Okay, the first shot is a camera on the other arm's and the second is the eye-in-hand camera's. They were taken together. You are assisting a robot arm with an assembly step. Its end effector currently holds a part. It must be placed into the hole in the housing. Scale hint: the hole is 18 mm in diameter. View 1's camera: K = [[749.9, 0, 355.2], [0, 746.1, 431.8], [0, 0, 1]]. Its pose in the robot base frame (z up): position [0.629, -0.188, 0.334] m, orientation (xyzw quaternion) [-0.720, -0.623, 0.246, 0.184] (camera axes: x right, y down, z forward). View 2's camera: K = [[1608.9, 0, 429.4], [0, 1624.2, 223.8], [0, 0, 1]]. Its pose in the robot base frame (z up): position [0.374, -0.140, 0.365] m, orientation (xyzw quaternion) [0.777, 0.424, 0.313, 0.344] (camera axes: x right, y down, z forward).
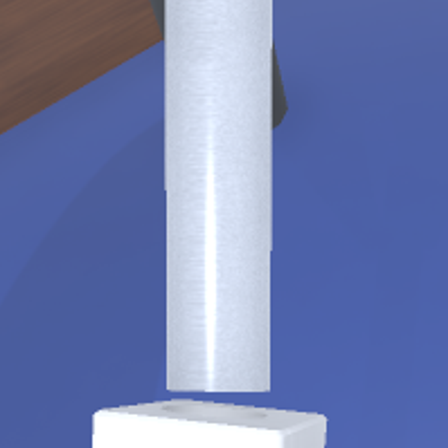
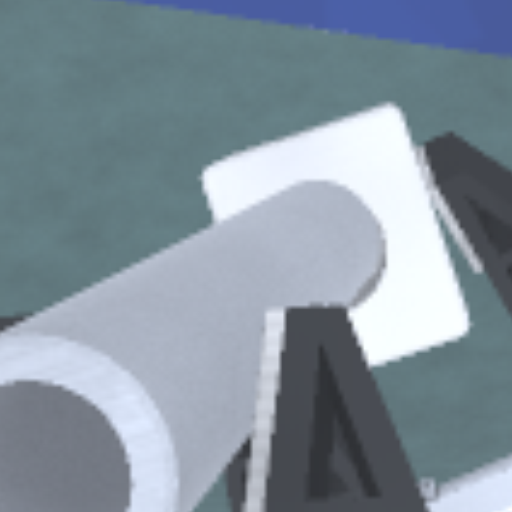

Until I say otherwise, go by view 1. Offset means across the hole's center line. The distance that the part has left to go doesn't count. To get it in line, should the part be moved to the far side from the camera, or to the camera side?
To the camera side, 2 mm.
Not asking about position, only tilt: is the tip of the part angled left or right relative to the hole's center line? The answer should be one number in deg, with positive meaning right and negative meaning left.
4
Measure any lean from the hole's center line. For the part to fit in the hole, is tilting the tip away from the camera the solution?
Yes
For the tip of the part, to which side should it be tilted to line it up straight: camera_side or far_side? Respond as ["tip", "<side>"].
["tip", "far_side"]
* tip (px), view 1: (219, 390)
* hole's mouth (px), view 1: (214, 411)
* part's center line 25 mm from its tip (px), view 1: (219, 245)
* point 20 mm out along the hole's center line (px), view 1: (223, 294)
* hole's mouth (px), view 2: (324, 253)
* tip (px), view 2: (317, 242)
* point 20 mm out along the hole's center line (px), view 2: (318, 269)
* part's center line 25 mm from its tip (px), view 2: (291, 264)
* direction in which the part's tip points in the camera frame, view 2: [0.06, -0.10, 0.99]
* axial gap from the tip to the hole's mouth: 4 mm
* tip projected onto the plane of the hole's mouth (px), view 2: (318, 239)
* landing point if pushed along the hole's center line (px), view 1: (217, 410)
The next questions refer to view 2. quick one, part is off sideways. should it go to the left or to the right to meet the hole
to the right
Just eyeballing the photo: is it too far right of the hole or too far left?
It's too far left.
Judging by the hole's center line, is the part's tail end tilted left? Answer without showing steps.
yes
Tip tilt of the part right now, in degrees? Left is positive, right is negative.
-5°
